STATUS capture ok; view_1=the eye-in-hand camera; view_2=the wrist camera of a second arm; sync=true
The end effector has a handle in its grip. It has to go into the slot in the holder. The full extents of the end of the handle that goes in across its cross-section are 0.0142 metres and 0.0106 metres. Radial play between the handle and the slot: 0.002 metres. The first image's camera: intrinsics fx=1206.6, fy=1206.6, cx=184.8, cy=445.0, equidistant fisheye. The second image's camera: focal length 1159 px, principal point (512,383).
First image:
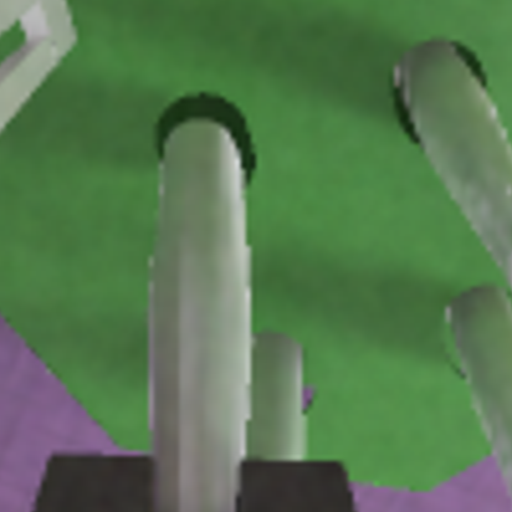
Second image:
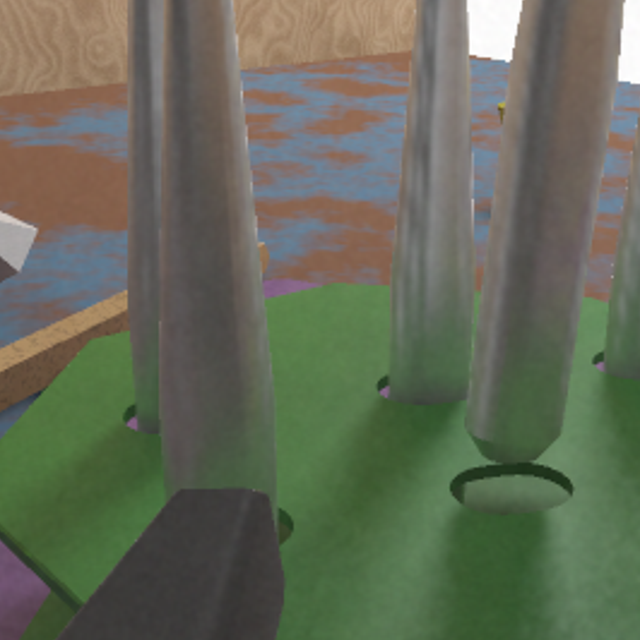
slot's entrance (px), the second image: (511,487)
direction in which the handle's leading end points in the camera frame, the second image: [-0.13, 0.93, 0.34]
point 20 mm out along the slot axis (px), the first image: (197,188)
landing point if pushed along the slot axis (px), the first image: (205,145)
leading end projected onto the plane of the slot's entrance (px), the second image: (507,487)
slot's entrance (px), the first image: (205,149)
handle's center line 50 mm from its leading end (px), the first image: (200,309)
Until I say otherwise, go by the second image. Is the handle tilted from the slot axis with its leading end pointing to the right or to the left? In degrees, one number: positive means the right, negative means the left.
-4
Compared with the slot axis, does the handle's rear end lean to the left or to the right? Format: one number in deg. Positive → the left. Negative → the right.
-4
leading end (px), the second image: (509,453)
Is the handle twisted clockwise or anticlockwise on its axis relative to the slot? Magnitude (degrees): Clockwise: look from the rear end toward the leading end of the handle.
anticlockwise, 1°
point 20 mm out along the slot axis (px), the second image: (520,360)
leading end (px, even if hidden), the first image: (203,155)
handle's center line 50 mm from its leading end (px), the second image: (559,101)
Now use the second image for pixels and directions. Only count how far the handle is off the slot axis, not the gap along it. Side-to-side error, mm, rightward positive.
-0.7 mm
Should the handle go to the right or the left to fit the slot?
It should go to the right.
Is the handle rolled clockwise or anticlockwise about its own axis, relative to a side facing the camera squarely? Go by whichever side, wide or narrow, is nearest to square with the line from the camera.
anticlockwise
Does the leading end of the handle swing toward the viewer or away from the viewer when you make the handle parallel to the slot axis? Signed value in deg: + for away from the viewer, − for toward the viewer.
4
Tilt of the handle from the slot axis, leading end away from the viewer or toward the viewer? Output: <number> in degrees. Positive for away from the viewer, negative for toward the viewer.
-4
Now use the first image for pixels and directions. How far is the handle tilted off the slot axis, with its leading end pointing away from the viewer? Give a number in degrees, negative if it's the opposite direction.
-4
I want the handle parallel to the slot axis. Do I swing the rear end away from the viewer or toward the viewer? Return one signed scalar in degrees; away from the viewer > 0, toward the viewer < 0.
-4
